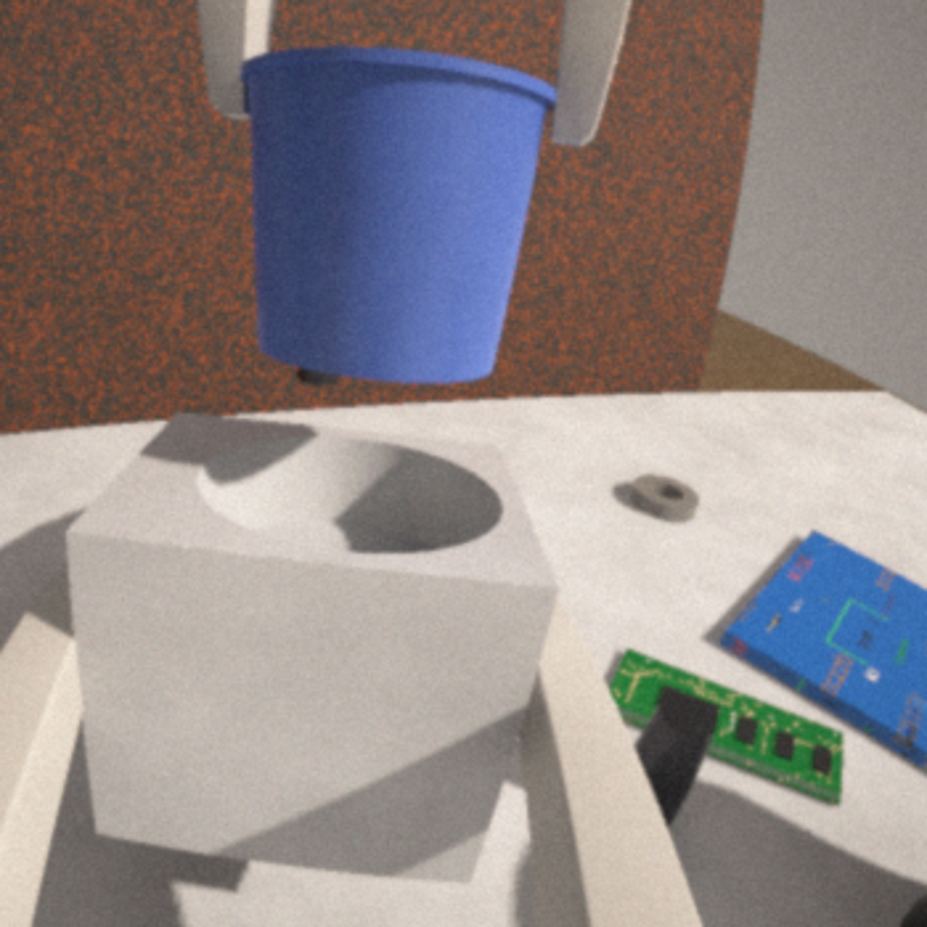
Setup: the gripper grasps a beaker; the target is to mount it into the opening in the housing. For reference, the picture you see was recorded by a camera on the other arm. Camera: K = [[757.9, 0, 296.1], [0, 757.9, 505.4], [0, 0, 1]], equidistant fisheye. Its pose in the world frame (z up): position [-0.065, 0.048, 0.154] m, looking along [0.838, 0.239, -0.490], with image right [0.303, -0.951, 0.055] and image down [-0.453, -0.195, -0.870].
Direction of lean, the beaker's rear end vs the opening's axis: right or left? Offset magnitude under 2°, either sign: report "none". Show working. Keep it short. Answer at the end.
Leading end at (375, 352)
30 mm back along its center line: (391, 176)
If it were straight, that would be at (392, 176)
The difference has a component of 0.7 px left
At about 6.14 px/mm, that's 0.7 / 6.14 = 0.1 mm
Its rear end leans asin(0.1 / 30) = 0° that way
Answer: none

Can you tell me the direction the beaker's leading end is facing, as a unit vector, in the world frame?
[-0.10, -0.02, -1.00]

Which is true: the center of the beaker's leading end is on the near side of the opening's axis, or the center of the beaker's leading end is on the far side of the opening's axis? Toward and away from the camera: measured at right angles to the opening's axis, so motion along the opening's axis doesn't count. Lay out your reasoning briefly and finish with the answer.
Leading end at (375, 352), opening at (351, 484)
Gap along the axis ≈ 21.2 mm
Pushed straight in, it lands at (363, 468)
Its miss has a component of 17.2 px to the far side
Scale that way ≈ 2.01 px/mm
Offset = 17.2 / 2.01 = 8.6 mm
Answer: far side

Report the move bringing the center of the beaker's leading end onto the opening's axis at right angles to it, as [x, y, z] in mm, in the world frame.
[-8.7, 0.1, 1.0]

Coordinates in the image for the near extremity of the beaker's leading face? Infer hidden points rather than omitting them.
(373, 379)

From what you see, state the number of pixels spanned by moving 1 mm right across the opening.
5.9
